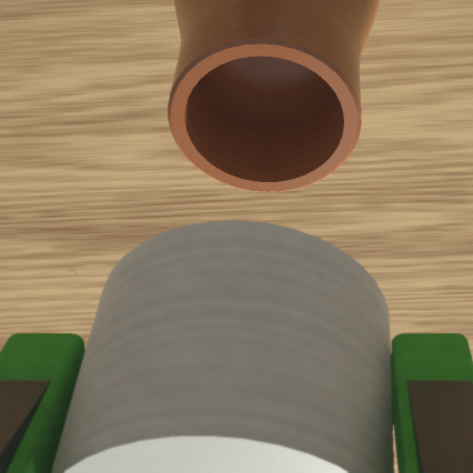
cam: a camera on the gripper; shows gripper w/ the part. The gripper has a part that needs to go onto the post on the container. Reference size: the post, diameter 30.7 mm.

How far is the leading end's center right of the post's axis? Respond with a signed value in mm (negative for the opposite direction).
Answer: -0.1

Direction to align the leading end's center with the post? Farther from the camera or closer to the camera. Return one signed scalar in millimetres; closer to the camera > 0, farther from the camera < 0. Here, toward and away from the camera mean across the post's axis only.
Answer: -1.0

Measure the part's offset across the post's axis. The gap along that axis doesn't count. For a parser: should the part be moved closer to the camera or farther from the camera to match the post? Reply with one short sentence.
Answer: It should be moved farther from the camera.

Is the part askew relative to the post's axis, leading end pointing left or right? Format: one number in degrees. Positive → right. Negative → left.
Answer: 1
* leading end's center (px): (245, 322)
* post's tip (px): (264, 122)
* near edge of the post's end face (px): (271, 44)
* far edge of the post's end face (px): (258, 191)
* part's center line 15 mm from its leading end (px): (233, 427)
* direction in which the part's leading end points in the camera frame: [0.02, -0.66, 0.75]
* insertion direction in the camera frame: [0.00, -0.66, 0.75]
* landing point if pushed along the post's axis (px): (264, 117)
